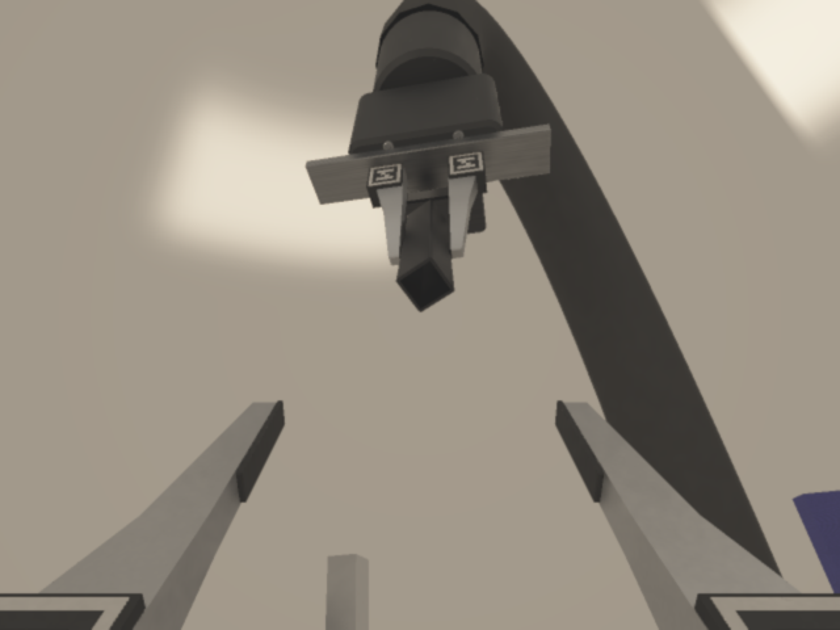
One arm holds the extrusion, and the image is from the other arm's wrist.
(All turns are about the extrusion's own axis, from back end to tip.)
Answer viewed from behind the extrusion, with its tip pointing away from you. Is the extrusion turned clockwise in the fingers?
Yes
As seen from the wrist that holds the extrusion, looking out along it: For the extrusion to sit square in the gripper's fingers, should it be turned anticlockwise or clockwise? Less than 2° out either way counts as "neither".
Anticlockwise
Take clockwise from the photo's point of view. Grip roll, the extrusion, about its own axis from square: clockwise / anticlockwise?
Anticlockwise
